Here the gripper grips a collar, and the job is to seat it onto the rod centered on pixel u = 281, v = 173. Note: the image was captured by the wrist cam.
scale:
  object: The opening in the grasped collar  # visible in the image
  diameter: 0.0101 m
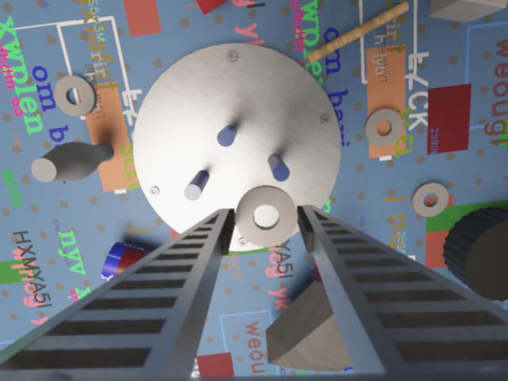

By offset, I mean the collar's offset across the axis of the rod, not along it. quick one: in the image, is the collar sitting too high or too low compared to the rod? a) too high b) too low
b

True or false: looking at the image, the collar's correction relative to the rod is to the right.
True

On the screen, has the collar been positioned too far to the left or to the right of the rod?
It has been positioned too far to the left.
